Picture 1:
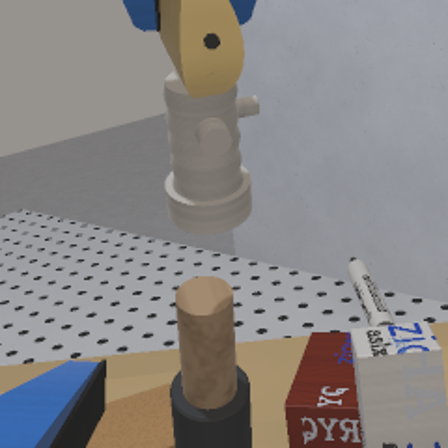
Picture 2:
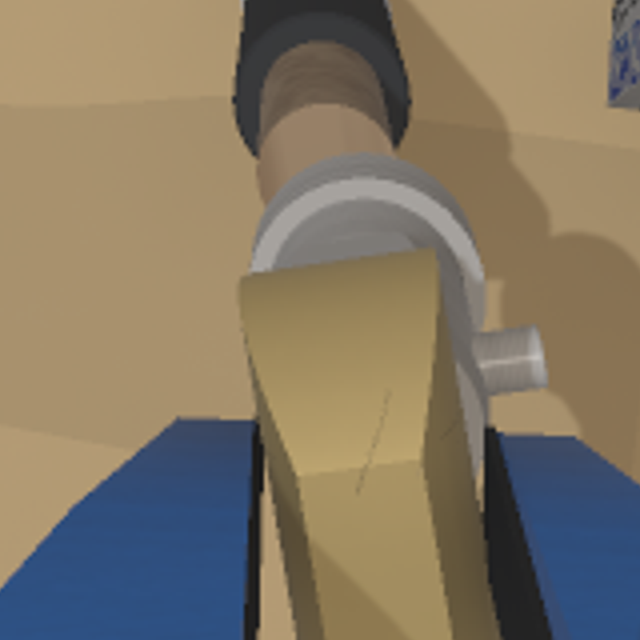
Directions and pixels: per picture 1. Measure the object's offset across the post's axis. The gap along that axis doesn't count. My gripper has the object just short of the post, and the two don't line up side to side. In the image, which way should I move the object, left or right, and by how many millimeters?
Left, 2.9 mm

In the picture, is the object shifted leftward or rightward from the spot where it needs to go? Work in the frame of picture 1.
It's shifted rightward.
